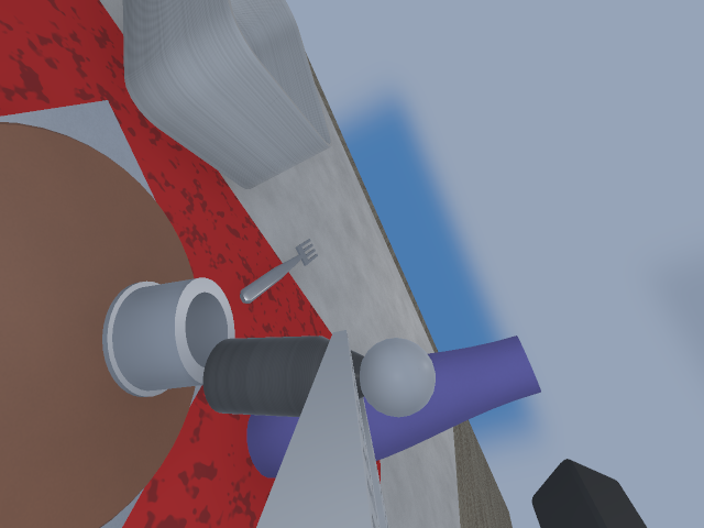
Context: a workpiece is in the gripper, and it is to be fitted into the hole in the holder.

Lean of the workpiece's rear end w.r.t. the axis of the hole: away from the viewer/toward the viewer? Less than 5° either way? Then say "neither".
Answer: Toward

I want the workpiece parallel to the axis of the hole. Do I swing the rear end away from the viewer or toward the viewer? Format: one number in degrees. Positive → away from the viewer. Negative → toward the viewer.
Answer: 9.2

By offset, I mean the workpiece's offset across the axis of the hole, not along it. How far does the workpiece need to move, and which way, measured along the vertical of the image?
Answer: 17.4 mm toward the top

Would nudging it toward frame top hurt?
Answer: No

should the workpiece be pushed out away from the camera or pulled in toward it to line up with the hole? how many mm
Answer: pulled in toward the camera, 6.9 mm

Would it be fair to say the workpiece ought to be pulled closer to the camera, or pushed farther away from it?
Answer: pulled

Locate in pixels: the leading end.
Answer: (227, 374)

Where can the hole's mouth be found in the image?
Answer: (208, 329)

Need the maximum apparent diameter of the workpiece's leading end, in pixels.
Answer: 72 px

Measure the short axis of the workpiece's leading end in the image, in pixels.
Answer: 44 px

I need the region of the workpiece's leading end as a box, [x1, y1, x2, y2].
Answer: [202, 340, 248, 411]

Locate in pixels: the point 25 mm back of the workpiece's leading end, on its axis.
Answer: (285, 375)

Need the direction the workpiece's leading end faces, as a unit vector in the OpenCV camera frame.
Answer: [-0.94, 0.09, 0.34]

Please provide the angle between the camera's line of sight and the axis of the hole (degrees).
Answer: 58.7°

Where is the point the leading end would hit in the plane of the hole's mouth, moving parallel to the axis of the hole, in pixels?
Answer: (221, 375)
